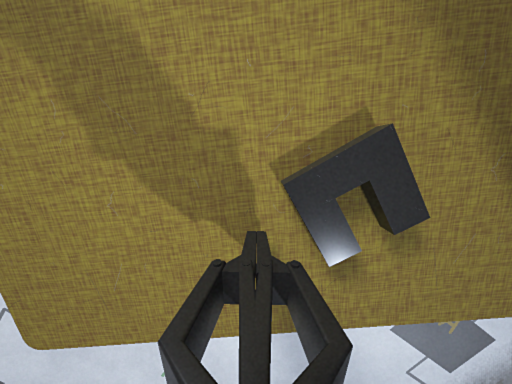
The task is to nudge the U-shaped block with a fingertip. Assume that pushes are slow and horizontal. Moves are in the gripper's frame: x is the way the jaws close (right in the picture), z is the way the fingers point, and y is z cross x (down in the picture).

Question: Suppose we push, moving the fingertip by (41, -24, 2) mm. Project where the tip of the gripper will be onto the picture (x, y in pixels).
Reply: (315, 213)

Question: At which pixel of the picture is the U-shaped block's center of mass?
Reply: (350, 194)

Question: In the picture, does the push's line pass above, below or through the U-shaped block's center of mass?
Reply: Through it

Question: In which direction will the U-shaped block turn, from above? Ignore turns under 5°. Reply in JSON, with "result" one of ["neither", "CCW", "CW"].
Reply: {"result": "neither"}

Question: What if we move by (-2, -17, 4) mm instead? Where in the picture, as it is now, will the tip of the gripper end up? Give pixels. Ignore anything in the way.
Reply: (254, 220)

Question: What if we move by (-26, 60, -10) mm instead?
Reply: (222, 316)
